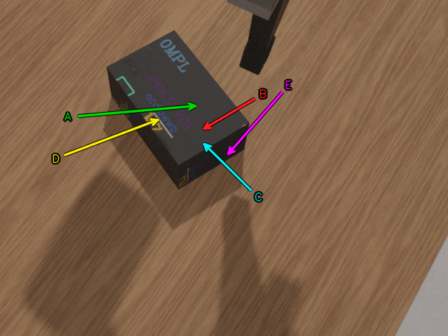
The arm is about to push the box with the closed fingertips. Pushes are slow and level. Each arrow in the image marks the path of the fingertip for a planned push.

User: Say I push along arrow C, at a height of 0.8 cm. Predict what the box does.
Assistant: It slides along with almost no turn.
